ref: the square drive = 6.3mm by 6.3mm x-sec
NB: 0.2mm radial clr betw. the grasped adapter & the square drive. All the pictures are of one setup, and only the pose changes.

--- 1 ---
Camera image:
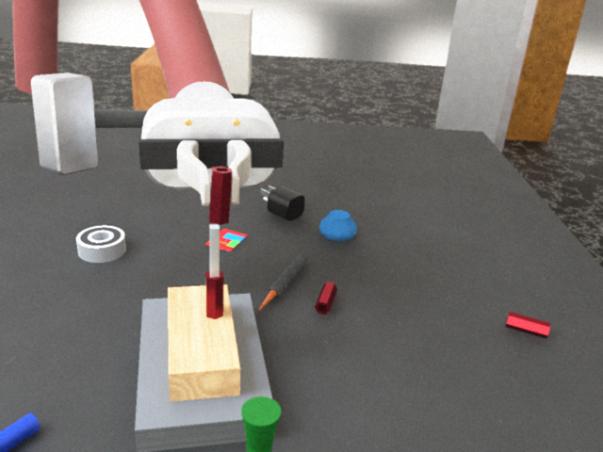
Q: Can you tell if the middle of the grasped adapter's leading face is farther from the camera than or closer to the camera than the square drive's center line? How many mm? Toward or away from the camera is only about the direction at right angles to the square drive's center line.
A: closer, 18.5 mm
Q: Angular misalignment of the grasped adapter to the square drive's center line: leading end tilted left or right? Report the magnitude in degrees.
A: left, 4°
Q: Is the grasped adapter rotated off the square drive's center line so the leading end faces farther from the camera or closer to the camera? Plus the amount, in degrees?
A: closer, 5°
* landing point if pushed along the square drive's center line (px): (218, 240)
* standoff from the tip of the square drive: 13.6 mm

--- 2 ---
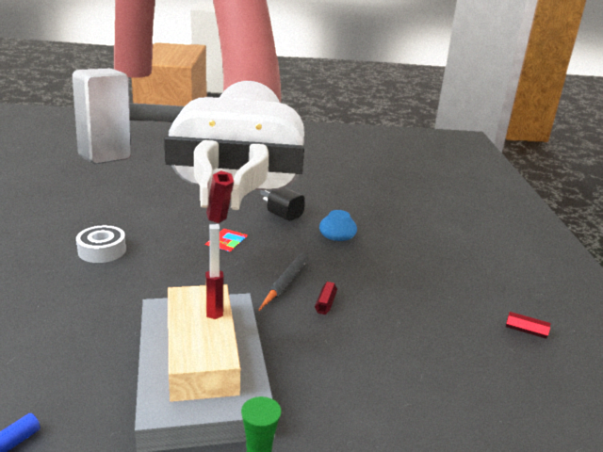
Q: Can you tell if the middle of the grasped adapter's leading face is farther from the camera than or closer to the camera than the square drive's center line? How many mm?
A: closer, 3.3 mm
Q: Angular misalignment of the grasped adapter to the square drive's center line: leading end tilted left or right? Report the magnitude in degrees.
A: left, 7°
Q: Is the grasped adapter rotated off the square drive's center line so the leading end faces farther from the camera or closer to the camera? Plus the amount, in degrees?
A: farther, 19°
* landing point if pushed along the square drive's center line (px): (216, 228)
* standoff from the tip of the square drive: 9.5 mm

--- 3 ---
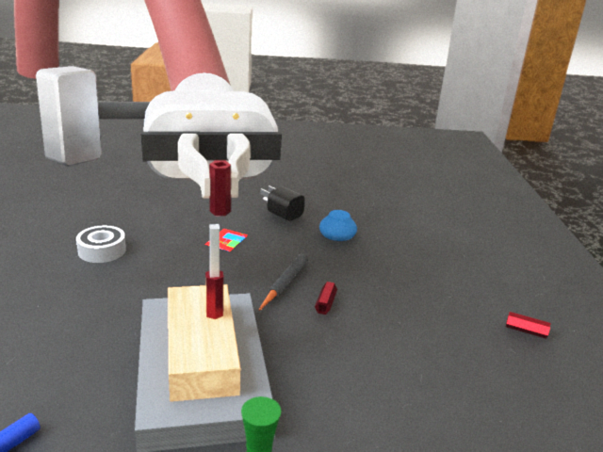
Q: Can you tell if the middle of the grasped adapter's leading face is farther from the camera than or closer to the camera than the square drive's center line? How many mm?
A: closer, 1.3 mm
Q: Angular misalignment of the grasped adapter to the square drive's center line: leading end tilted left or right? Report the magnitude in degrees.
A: 0°
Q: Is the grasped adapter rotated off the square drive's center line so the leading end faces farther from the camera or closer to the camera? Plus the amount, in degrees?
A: farther, 1°
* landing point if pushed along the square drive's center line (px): (220, 227)
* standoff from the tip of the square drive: 11.5 mm

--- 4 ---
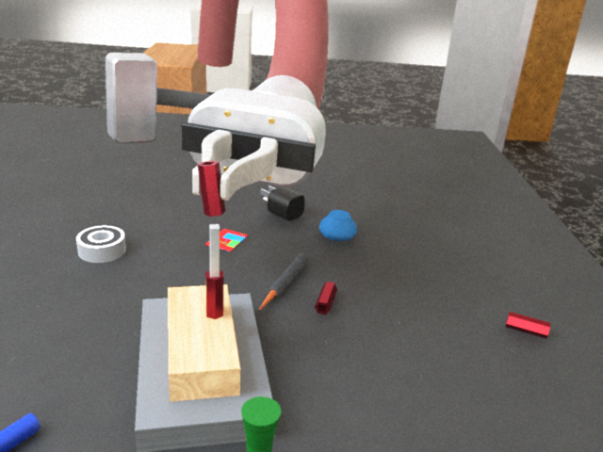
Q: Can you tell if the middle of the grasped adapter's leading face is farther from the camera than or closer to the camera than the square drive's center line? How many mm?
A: closer, 3.3 mm
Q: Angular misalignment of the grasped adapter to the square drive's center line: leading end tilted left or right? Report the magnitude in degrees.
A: right, 7°
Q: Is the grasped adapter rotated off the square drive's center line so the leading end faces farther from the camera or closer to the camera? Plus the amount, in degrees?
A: closer, 8°
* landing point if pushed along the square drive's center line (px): (215, 228)
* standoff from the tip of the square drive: 11.5 mm

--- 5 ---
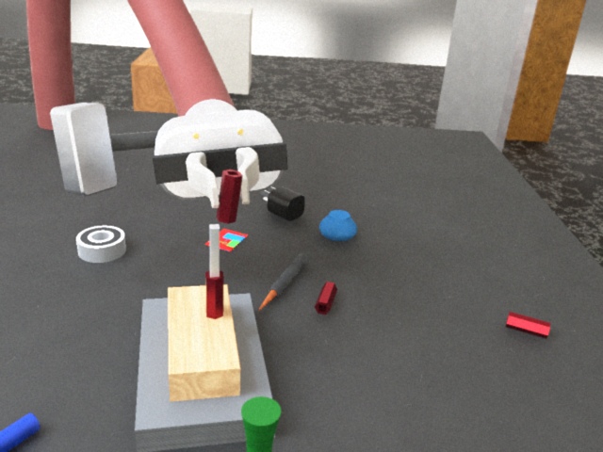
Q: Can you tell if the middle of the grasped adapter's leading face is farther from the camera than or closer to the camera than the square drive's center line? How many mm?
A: farther, 8.1 mm
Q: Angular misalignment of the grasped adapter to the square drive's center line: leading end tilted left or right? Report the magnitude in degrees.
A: left, 7°
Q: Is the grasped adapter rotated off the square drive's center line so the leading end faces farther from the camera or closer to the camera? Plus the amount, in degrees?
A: closer, 3°
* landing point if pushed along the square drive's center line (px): (225, 221)
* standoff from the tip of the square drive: 1.0 mm

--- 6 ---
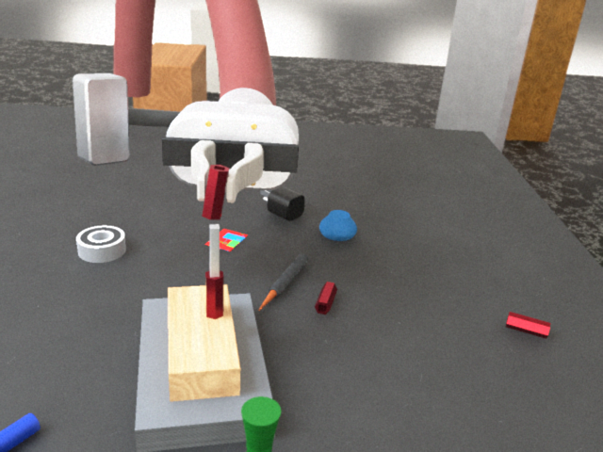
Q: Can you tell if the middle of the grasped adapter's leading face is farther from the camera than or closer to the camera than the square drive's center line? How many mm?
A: closer, 0.1 mm
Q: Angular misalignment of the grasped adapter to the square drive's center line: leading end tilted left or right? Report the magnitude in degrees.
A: left, 9°
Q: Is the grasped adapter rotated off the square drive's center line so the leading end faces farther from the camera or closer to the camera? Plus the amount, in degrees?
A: closer, 4°
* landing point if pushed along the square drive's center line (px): (211, 226)
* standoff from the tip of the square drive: 7.7 mm

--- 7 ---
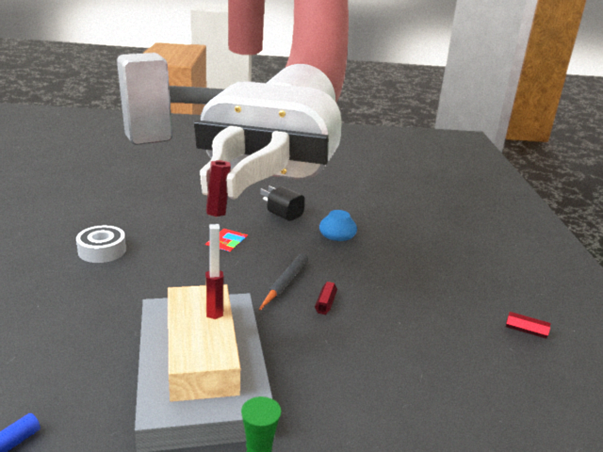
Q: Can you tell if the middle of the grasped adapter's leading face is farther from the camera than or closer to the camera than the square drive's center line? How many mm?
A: closer, 6.1 mm
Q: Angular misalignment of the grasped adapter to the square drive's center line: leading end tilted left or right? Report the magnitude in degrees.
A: left, 5°
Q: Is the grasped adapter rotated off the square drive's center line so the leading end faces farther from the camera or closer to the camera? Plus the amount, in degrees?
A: closer, 3°
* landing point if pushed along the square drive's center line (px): (215, 230)
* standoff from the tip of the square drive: 13.2 mm

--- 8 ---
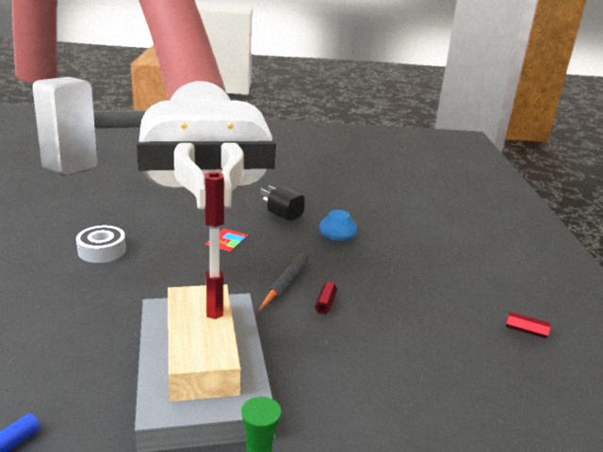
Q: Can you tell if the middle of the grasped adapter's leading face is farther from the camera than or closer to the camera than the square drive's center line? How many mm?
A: 0.0 mm
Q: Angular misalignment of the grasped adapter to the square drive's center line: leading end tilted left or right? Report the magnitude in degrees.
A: 0°
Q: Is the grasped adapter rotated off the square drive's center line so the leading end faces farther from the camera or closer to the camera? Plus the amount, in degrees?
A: 0°
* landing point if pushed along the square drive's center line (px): (214, 226)
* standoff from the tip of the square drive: 3.0 mm
